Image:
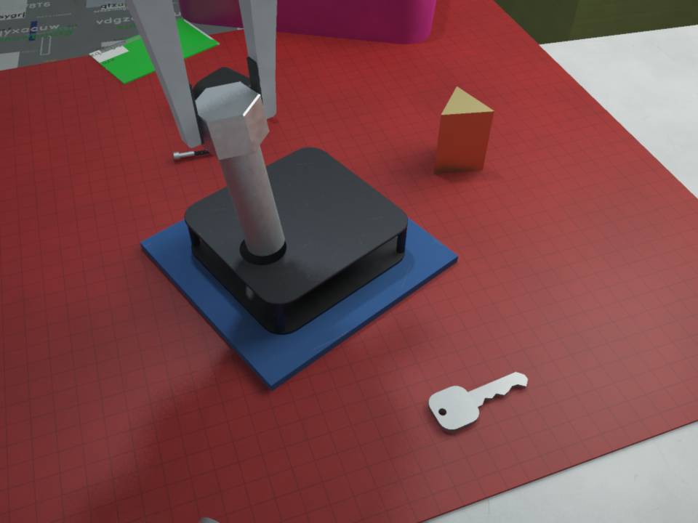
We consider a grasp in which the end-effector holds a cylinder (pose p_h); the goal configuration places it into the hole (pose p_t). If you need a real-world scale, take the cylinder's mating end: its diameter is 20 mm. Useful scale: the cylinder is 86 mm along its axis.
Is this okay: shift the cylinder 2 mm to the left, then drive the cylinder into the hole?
Not yet. Tilt the cylinder's top 7 deg to the right and 2 deg nearer to the camera, pivoting on its tip. Then make that move, and push it straight in.
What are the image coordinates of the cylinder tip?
x=265, y=242
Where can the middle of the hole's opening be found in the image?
x=263, y=247
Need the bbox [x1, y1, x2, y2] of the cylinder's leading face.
[246, 228, 284, 255]
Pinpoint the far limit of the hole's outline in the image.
x=261, y=231
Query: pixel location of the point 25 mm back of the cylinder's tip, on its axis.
x=255, y=206
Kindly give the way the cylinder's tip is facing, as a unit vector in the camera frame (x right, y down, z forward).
[0.12, 0.69, 0.71]
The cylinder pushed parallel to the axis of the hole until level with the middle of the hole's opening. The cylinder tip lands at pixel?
x=266, y=246
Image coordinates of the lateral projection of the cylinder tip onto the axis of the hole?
x=262, y=243
